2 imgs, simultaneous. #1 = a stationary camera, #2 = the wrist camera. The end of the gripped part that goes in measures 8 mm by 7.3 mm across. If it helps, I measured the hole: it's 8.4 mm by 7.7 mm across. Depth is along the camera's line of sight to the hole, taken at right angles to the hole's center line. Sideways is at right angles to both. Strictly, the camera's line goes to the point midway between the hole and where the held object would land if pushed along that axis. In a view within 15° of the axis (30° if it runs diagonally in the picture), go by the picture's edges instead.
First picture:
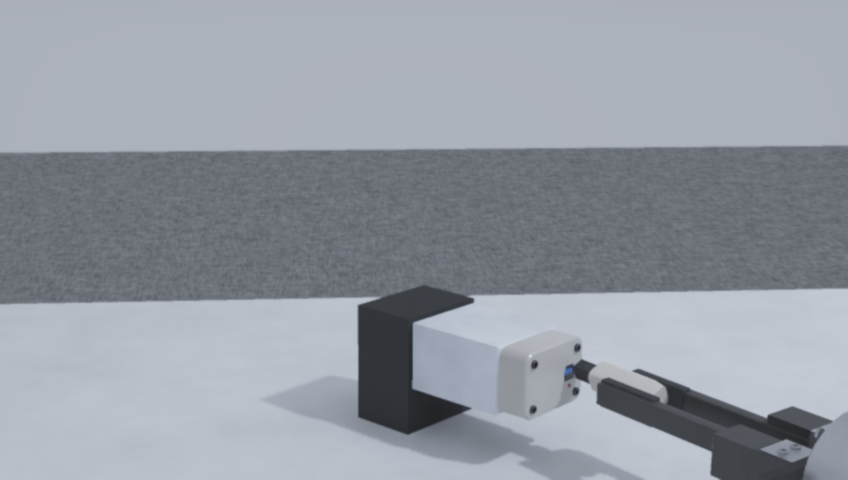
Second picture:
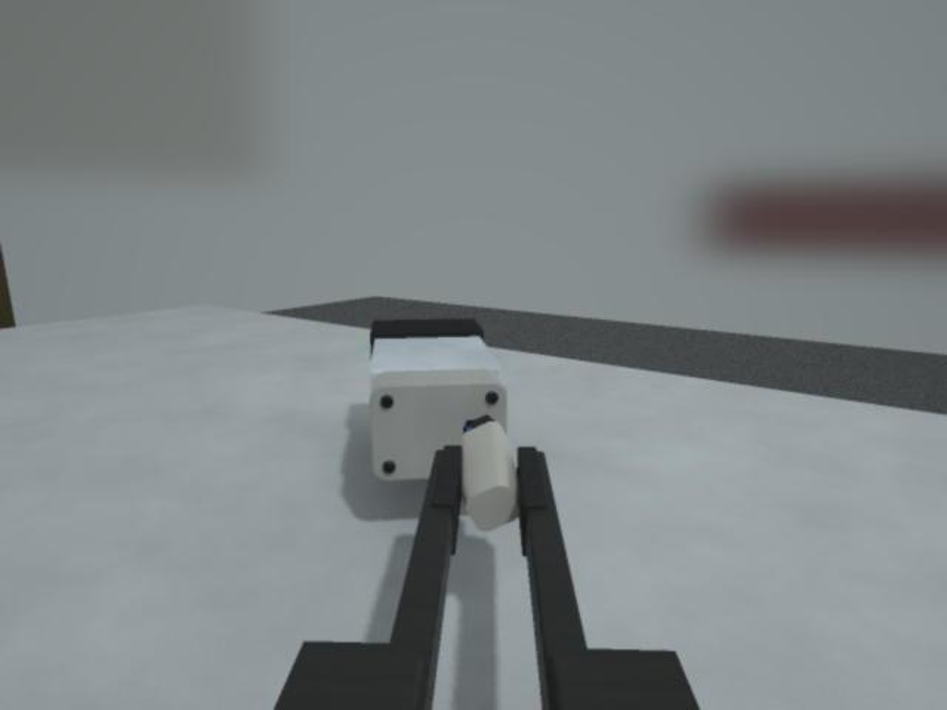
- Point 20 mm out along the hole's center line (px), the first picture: (603, 382)
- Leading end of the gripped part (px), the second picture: (484, 426)
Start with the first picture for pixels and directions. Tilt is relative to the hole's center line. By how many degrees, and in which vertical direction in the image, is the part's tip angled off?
5° up
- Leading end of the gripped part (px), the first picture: (579, 367)
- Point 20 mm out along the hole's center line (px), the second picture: (484, 454)
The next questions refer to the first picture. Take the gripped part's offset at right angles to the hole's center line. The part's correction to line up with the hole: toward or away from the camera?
Toward
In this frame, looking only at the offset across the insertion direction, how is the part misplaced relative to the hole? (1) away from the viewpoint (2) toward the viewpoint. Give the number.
1
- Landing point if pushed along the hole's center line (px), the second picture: (482, 422)
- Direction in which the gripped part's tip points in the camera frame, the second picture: [-0.02, -0.27, 0.96]
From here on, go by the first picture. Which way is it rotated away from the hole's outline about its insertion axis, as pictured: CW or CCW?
CCW
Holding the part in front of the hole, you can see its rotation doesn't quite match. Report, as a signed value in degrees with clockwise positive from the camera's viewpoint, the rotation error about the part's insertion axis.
-26 degrees
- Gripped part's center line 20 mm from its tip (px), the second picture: (487, 454)
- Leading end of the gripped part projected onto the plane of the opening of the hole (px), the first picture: (572, 365)
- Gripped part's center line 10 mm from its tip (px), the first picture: (594, 374)
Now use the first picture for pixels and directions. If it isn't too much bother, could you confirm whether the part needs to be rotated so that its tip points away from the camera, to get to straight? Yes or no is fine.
No
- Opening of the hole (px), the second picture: (475, 430)
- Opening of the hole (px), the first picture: (569, 372)
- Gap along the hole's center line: 4.1 mm
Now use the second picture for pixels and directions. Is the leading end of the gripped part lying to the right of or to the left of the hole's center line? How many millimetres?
3.0 mm right
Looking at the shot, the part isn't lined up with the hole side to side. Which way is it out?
Right
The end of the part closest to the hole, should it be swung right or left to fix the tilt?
It should be swung left.
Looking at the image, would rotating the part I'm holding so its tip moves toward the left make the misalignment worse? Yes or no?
No
